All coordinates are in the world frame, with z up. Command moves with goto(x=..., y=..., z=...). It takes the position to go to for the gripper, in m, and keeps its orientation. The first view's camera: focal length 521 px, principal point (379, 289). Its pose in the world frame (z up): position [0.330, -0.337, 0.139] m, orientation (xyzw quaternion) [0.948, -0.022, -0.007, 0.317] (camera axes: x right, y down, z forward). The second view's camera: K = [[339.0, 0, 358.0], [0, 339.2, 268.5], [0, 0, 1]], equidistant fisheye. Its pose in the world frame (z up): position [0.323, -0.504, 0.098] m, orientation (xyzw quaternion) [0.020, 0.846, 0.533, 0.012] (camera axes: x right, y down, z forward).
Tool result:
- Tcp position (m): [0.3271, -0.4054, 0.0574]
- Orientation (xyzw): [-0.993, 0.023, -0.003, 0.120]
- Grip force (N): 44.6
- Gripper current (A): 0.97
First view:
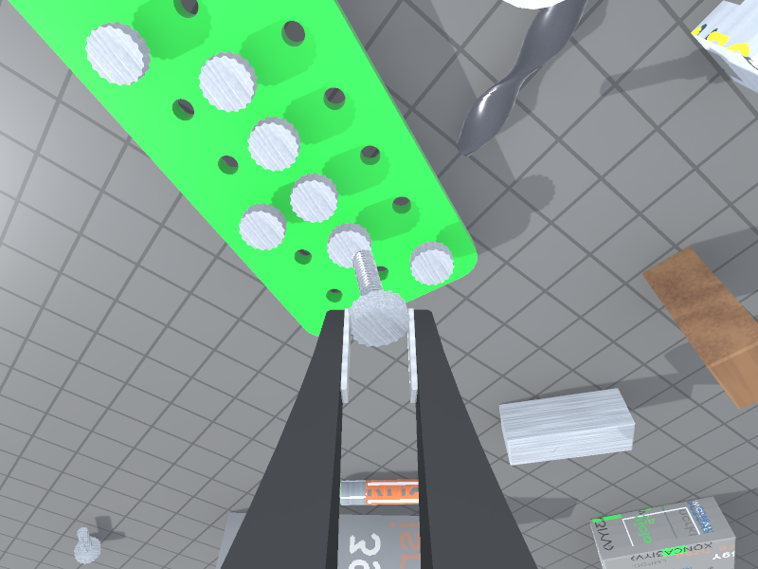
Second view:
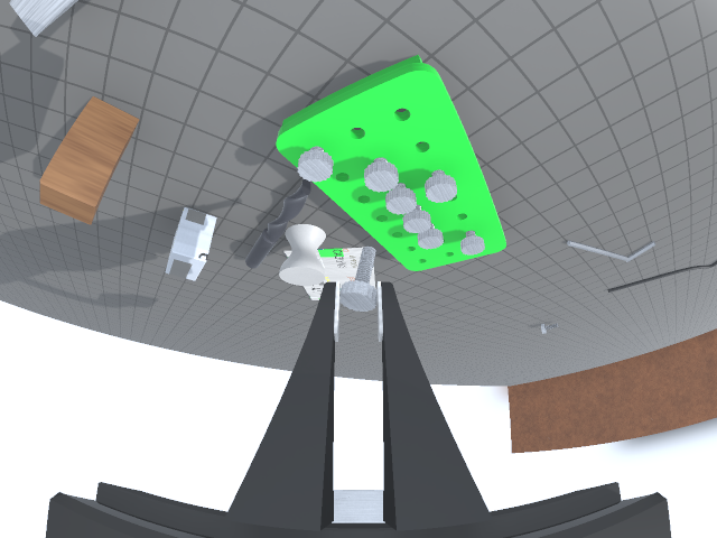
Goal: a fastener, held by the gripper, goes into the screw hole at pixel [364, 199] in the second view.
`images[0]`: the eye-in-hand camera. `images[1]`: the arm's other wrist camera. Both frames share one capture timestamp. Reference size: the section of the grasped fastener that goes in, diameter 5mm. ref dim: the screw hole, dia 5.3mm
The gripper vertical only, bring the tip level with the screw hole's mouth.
goto(x=0.3271, y=-0.4054, z=0.0269)
